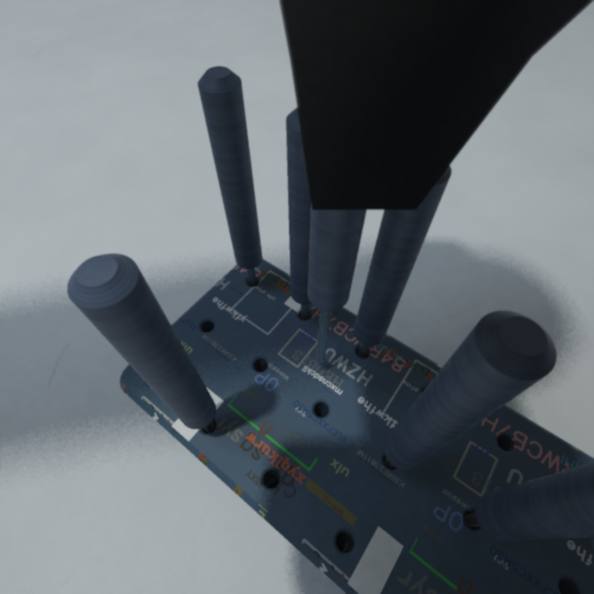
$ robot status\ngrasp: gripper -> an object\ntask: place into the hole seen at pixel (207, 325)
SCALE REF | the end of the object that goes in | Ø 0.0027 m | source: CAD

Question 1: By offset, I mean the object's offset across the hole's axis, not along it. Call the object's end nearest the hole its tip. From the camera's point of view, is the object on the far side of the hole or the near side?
The near side

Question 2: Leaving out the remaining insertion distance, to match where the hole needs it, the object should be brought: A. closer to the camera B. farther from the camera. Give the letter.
B

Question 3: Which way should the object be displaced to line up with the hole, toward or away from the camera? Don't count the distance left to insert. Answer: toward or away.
away

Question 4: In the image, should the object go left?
Yes
